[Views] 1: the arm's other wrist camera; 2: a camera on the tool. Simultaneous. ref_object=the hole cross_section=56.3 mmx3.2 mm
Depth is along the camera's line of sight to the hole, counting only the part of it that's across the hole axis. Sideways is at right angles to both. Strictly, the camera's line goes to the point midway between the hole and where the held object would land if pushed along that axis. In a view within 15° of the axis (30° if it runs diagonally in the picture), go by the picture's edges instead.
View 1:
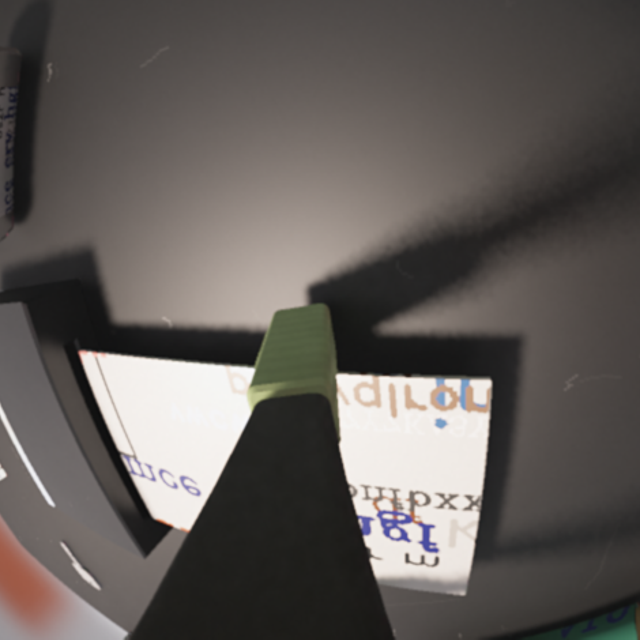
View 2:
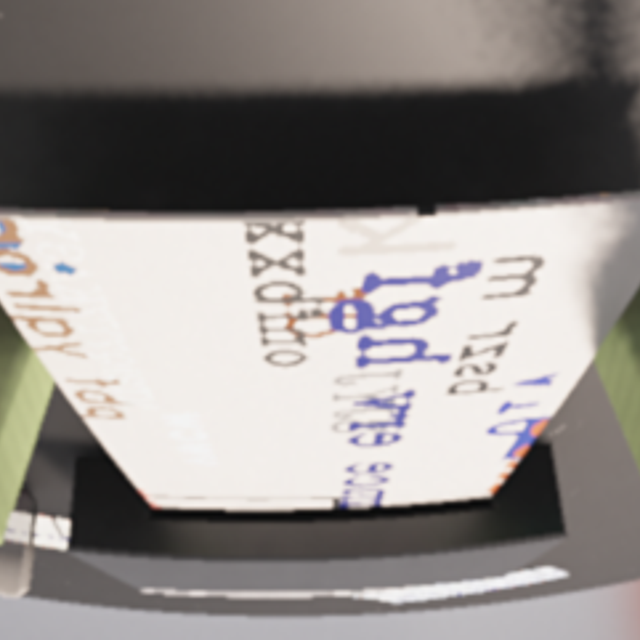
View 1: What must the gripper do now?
It's lined up and straight, so guide it straight in.

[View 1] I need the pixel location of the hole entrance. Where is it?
[110, 441]

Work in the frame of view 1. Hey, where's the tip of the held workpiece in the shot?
[117, 444]

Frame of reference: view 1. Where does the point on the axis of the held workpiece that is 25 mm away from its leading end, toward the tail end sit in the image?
[187, 466]

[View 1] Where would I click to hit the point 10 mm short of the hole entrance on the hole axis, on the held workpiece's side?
[133, 449]

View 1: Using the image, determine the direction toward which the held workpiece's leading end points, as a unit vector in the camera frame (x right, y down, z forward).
[-0.93, 0.00, 0.37]

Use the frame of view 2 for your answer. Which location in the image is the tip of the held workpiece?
[322, 504]

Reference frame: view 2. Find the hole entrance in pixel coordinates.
[320, 509]

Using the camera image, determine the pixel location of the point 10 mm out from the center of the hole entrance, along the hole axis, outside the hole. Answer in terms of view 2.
[319, 496]

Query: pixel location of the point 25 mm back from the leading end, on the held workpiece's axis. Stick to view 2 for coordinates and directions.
[322, 464]

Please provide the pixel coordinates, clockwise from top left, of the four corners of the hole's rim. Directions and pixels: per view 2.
[149, 498], [490, 487], [493, 505], [148, 516]

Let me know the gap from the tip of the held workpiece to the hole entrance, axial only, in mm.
3.2

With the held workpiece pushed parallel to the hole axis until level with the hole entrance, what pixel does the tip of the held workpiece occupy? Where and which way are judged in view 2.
[322, 508]

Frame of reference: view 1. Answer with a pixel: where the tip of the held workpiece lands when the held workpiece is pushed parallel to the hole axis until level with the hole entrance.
[110, 442]

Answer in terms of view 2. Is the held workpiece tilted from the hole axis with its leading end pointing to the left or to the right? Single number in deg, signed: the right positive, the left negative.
-1
